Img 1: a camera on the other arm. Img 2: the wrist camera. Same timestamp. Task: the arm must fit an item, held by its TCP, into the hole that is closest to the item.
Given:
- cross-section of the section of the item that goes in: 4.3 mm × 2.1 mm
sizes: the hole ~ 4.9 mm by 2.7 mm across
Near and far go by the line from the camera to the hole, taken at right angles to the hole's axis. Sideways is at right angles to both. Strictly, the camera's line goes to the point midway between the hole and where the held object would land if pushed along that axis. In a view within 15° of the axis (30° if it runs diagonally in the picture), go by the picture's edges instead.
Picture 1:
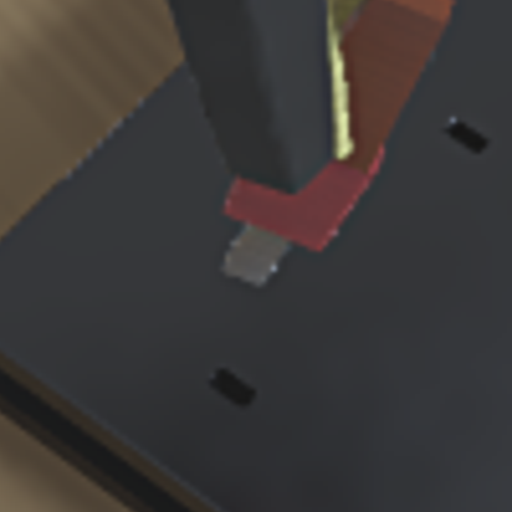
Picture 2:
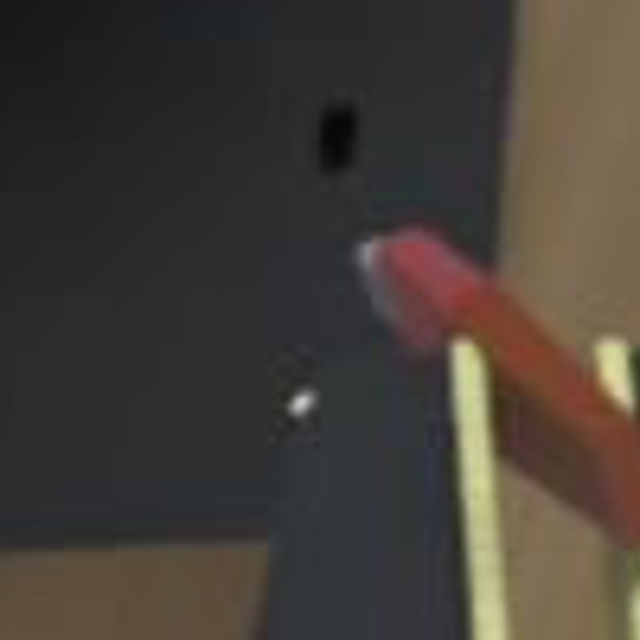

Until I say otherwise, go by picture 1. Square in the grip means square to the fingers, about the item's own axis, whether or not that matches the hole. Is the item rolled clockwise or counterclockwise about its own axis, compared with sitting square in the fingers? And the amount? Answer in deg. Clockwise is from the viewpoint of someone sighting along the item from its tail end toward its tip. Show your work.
Across its tip, its midline runs from (223, 261) to (265, 278)
Square in the fingers, that would run from (227, 255) to (261, 284)
So it's rolled about 22° counterclockwise
Answer: 22 degrees counterclockwise

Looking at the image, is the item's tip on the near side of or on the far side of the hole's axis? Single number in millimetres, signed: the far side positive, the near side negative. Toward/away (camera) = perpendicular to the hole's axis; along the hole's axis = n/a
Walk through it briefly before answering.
Picture 1: tip at (244, 270), hole at (232, 387)
Picture 2: tip at (379, 275), hole at (338, 142)
Let g be the gap along the axis, d the offset away from picture 1's camera, and s the offset to the right in picture 1
s ≈ 0.0 mm
In picture 1 it looks 11.4 mm out along the axis: 0.46 g + 0.89 d = 11.4
In picture 2 it looks -1.9 mm across the axis (right is positive): -1.0 d - 0.04 s = -1.9
Solving: g = 21.1 mm, d = 1.9 mm
Answer: +1.9

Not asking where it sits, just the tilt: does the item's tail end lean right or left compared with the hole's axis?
right

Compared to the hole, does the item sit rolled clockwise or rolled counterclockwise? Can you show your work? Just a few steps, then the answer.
Across its tip, its midline runs from (223, 261) to (265, 278)
Matched to the hole, that would run from (227, 255) to (261, 284)
So it's rolled about 22° counterclockwise
Answer: counterclockwise

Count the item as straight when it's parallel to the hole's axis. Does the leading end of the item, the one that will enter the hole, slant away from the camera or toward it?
away

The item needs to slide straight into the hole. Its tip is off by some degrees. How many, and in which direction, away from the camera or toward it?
7 degrees, away from the camera.
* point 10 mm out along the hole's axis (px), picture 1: (237, 342)
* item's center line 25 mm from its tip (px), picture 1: (313, 158)
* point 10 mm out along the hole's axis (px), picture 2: (368, 194)
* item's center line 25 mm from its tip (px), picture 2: (477, 355)
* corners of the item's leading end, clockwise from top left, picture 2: (351, 250), (381, 236), (406, 299), (376, 312)
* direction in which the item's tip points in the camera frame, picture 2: [-0.17, -0.16, 0.97]
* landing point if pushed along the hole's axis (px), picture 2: (314, 157)
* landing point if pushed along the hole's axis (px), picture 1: (234, 370)
